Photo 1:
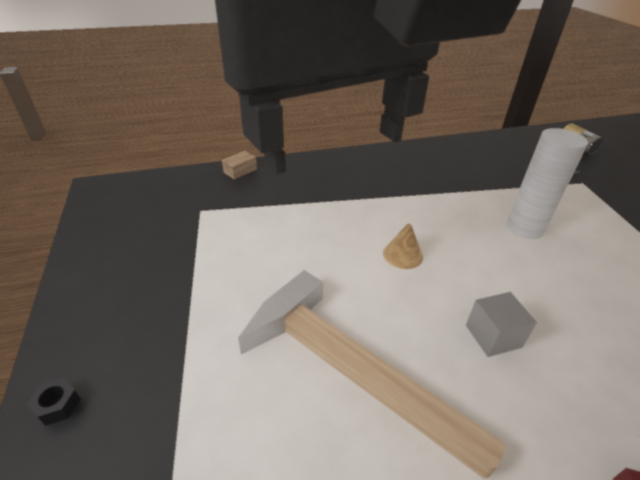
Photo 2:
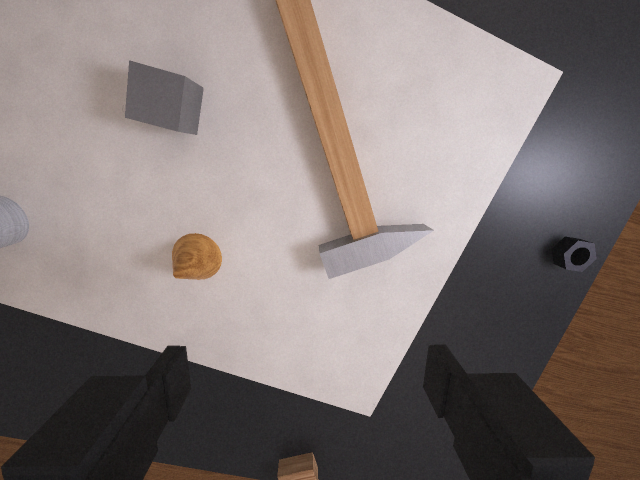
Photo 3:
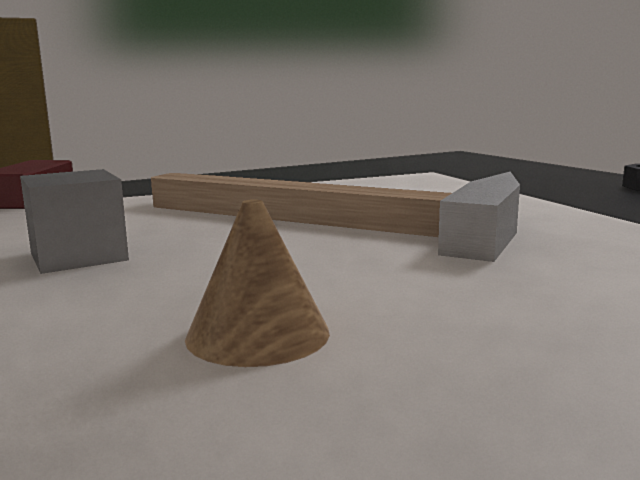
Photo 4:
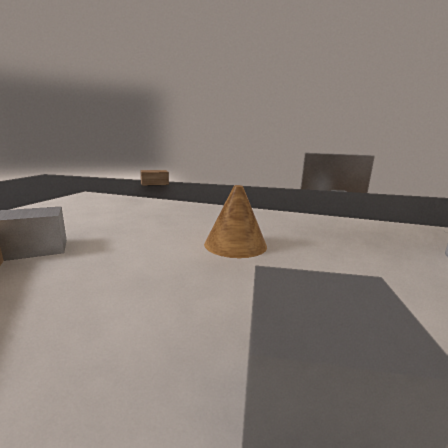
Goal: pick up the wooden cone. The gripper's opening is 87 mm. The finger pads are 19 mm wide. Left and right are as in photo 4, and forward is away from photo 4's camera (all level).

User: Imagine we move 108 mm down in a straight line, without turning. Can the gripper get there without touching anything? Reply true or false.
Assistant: true
